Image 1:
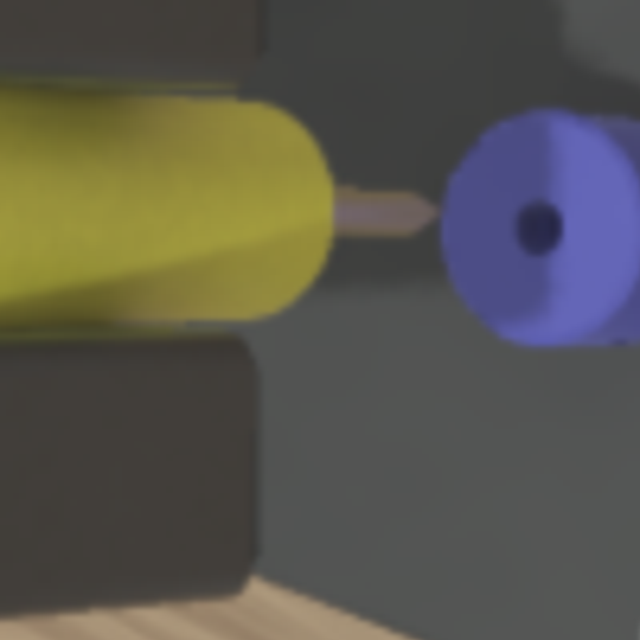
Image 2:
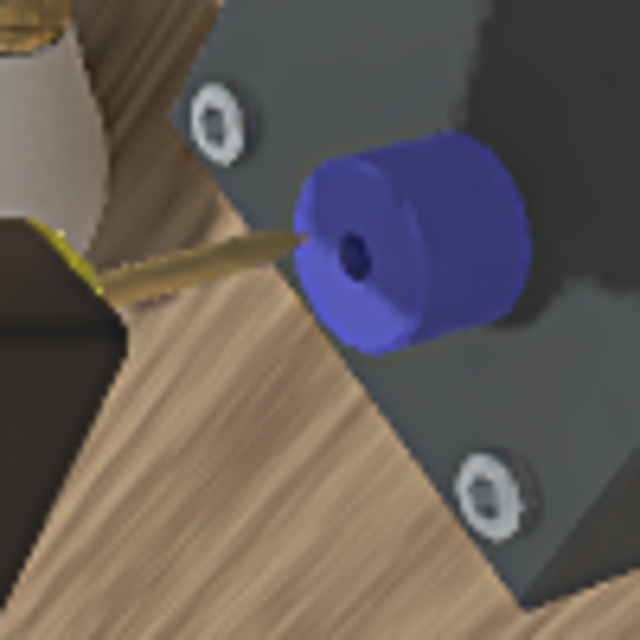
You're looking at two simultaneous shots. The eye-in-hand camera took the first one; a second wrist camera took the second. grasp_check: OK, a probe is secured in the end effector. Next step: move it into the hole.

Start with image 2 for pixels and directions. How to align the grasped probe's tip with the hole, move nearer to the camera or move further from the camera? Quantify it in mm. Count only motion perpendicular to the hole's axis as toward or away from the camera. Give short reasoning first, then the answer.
Image 2: tip at (308, 236), hole at (354, 257)
Image 1: tip at (437, 213), hole at (538, 227)
Let g be the gap along the axis, d the offset away from image 2's camera, and s the offset downward in image 2
s ≈ -1.8 mm
In image 2 it looks 2.1 mm out along the axis: 0.78 g + 0.63 d = 2.1
In image 1 it looks 4.9 mm out along the axis: 0.48 g - 0.62 d - 0.62 s = 4.9
Solving: g = 4.7 mm, d = -2.5 mm
Answer: 2.5 mm further

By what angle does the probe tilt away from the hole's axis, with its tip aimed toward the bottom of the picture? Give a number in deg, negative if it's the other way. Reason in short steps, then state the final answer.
Tip at (308, 236)
10 mm back along its center line: (160, 276)
If it were straight, that would be at (163, 274)
The difference has a component of 1.1 px toward the bottom of the picture
At about 18.95 px/mm, that's 1.1 / 18.95 = 0.1 mm
Its rear end leans asin(0.1 / 10) = 1° that way, so its tip points toward the top of the picture
Answer: -1

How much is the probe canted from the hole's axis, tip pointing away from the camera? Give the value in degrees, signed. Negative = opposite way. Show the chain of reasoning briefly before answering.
If it were straight, the probe would be seen about 52° from end-on
It's seen about 54° from end-on
Its rear end leans 54 - 52 = 2° further from the camera, so its tip points nearer to the camera
Answer: -2
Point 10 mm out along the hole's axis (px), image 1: (434, 223)
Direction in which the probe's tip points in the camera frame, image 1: [0.50, 0.01, 0.86]
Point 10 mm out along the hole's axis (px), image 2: (215, 295)
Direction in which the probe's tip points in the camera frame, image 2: [0.82, -0.23, 0.53]
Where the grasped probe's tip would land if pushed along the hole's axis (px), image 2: (373, 219)
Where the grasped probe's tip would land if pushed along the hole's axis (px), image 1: (485, 215)

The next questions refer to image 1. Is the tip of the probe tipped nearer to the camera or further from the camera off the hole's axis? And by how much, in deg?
2 degrees further

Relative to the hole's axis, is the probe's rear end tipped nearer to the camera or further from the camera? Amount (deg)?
2 degrees nearer
